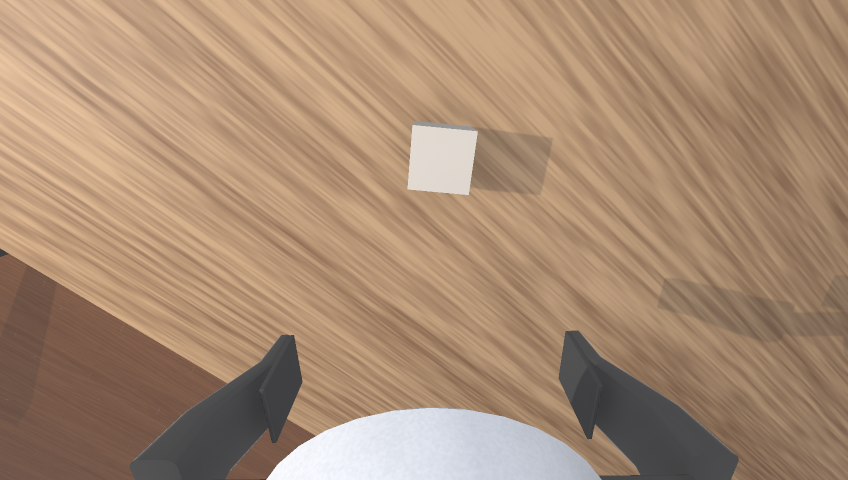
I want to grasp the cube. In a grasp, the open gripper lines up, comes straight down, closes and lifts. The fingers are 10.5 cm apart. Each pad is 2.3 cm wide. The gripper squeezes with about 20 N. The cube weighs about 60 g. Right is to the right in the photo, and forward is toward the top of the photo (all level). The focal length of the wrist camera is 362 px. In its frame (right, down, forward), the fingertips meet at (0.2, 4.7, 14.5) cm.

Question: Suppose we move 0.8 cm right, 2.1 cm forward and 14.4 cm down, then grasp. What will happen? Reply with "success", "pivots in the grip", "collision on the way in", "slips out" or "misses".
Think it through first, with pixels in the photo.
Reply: Open fingertips: (368, 206) and (508, 203)
Their height above the table: 1.2 cm
Way in: clear.
Between the pads: nothing. They close 0.3 cm to the side of it.
Answer: misses
